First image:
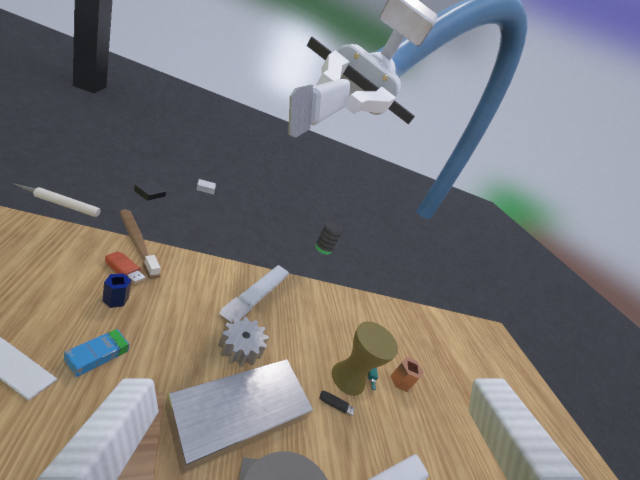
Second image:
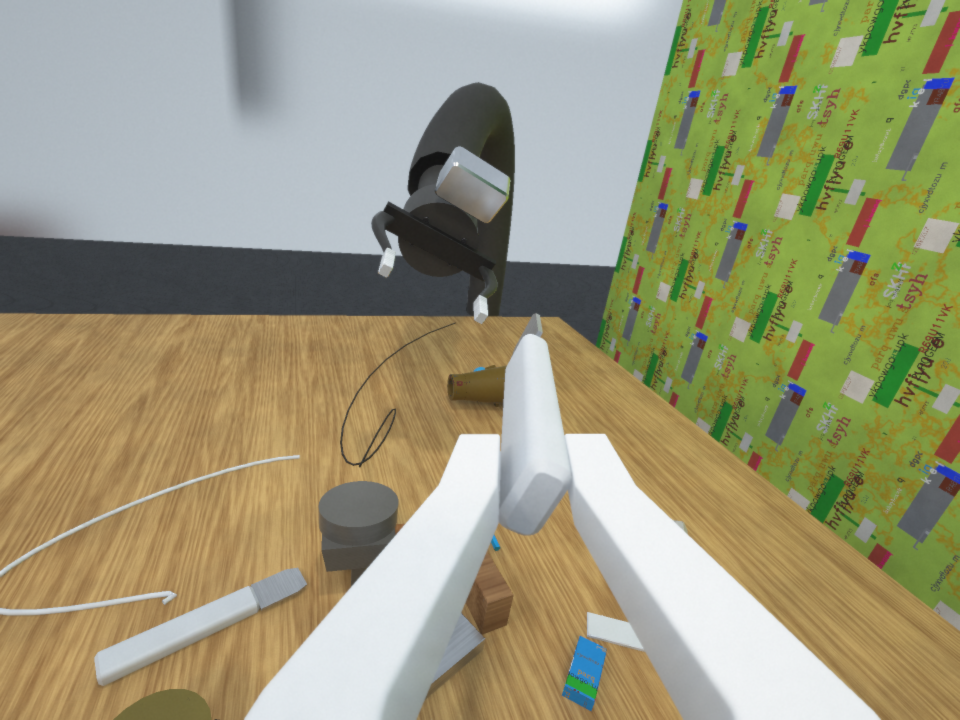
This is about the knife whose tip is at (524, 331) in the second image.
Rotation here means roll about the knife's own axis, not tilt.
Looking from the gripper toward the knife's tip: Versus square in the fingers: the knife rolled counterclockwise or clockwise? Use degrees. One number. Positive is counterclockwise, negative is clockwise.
-28
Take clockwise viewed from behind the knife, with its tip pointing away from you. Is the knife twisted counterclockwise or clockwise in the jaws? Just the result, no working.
Clockwise
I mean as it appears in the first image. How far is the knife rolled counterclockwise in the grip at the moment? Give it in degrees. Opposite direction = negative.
28
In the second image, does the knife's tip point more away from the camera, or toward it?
Away
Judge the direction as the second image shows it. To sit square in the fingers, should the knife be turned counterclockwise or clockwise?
Counterclockwise
